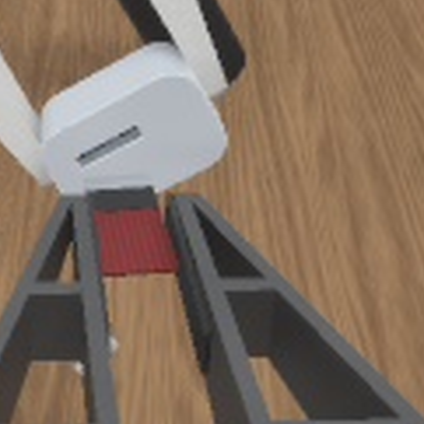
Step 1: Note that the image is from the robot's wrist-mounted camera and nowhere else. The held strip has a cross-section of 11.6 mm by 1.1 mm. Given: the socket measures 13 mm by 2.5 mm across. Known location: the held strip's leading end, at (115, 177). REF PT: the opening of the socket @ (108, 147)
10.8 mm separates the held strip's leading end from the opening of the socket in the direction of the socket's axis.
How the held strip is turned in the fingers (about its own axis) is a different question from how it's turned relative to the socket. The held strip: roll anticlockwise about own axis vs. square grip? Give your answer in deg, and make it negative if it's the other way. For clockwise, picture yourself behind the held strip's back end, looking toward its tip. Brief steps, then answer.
Across its tip, its midline runs from (82, 180) to (148, 175)
Square in the fingers, that would run from (82, 179) to (148, 176)
So it's rolled about 2° anticlockwise
Final answer: 2
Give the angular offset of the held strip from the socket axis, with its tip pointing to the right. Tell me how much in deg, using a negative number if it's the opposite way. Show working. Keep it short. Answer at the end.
Tip at (115, 177)
20 mm back along its center line: (134, 251)
If it were straight, that would be at (126, 241)
The difference has a component of 6.7 px to the right
At about 6.42 px/mm, that's 6.7 / 6.42 = 1.0 mm
Its back end leans asin(1.0 / 20) = 3° that way, so its tip points to the left
Final answer: -3
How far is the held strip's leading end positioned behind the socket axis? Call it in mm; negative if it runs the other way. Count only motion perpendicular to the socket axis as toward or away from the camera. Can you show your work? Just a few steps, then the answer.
Tip at (115, 177), socket at (108, 147)
Gap along the axis ≈ 10.8 mm
Pushed straight in, it lands at (110, 149)
Its miss has a component of 1.5 px away from the viewer
Scale that way ≈ 4.75 px/mm
Offset = 1.5 / 4.75 = 0.3 mm
Final answer: 0.3
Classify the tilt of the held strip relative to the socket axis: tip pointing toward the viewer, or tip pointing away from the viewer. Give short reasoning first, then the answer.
If it were straight, the held strip would be seen about 30° from end-on
It's seen about 36° from end-on
Its back end leans 36 - 30 = 6° away from the viewer, so its tip points toward the viewer
Final answer: Toward
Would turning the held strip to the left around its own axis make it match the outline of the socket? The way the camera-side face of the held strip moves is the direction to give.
Yes
